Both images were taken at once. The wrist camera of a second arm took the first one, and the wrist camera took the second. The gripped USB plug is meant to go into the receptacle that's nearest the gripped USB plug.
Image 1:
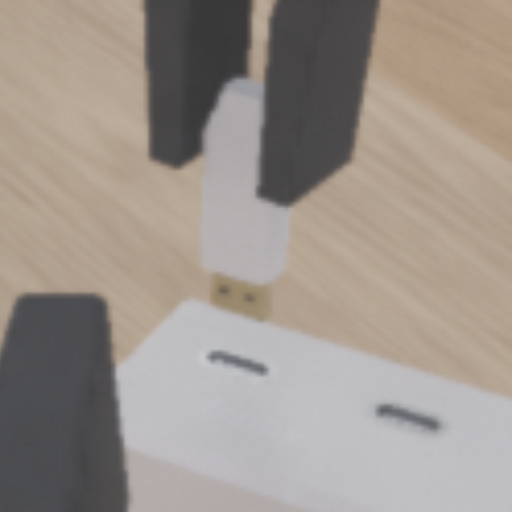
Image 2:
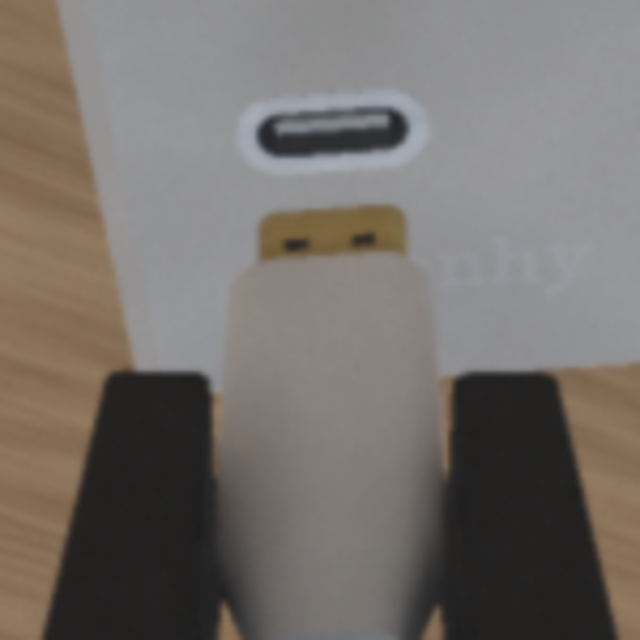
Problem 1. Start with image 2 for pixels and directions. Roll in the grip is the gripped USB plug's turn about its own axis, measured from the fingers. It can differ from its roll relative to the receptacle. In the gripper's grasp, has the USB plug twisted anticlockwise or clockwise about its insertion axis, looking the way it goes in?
Anticlockwise
